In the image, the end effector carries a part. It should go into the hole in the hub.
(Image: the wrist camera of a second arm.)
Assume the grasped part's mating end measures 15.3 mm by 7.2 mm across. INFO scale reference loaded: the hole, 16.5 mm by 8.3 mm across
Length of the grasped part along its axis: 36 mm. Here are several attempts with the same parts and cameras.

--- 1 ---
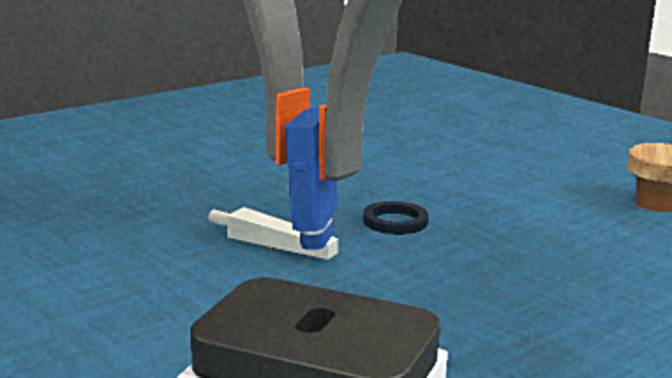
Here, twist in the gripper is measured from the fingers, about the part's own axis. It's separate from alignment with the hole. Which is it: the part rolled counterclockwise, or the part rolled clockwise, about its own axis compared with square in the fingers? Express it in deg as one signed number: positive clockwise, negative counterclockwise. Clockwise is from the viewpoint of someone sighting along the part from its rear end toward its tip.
-29
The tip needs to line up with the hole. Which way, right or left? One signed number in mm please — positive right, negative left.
0
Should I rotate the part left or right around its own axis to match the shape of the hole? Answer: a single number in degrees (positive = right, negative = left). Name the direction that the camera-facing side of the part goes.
-8
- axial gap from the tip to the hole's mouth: 23 mm

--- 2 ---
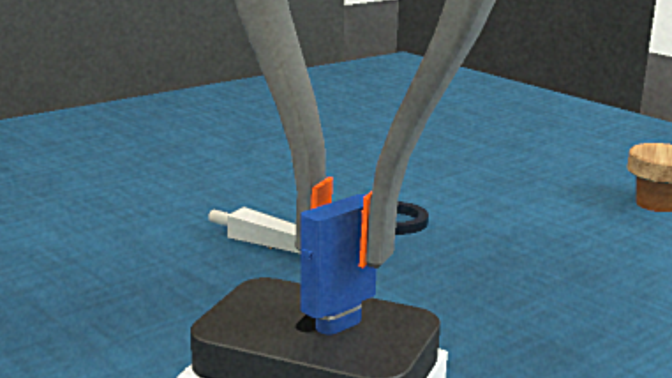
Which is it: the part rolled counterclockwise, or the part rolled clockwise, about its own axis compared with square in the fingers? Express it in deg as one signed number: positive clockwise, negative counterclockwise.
25
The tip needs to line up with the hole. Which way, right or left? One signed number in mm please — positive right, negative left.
-7
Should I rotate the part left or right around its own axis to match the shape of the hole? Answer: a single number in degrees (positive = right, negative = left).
25
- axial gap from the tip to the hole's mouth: 0 mm

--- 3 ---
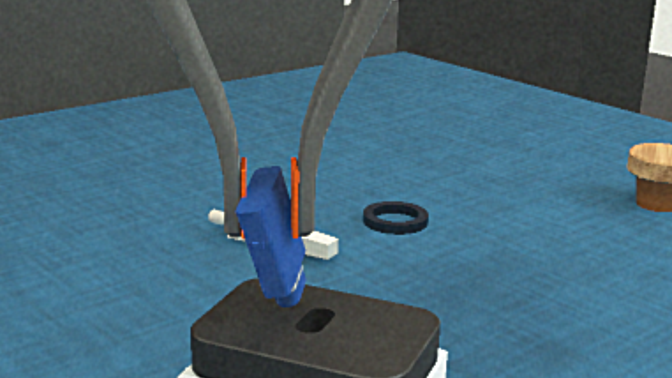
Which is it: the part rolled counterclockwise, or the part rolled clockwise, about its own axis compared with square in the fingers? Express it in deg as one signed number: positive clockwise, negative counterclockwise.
16
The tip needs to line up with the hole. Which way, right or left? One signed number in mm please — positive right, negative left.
7
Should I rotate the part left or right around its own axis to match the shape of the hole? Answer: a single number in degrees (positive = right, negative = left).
-10
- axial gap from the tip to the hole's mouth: 4 mm
